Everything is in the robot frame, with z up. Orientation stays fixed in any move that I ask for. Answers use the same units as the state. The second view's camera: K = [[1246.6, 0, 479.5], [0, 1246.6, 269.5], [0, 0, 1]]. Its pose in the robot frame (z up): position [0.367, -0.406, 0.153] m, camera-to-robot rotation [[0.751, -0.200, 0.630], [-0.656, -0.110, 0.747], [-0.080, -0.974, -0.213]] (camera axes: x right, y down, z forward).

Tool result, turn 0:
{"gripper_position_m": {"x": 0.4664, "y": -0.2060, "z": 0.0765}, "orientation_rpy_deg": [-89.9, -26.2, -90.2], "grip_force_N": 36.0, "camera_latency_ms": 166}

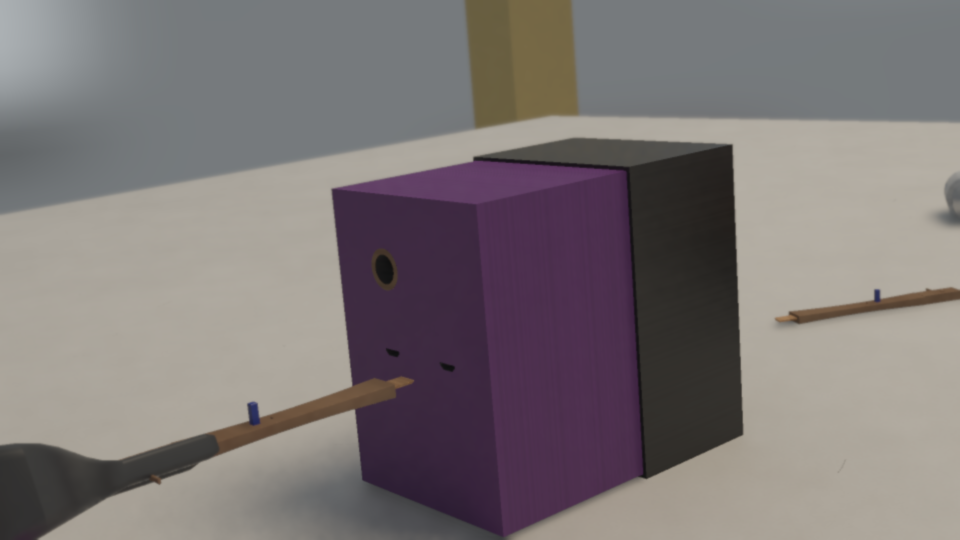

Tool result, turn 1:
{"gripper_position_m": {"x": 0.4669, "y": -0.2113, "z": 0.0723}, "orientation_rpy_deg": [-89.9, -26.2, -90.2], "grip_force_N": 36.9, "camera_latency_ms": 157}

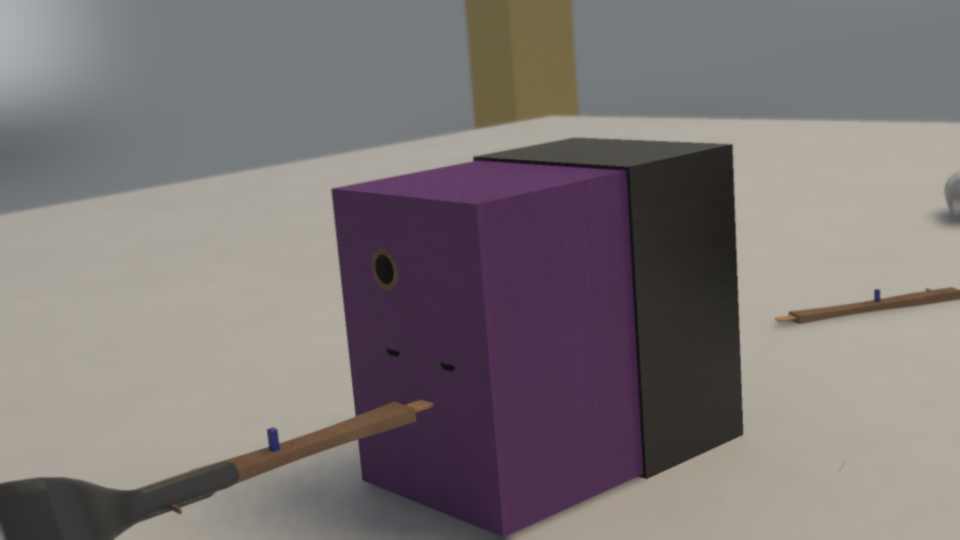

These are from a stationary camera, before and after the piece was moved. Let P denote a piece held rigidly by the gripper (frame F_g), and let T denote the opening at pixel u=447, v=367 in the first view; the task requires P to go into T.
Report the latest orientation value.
[-89.9, -26.2, -90.2]
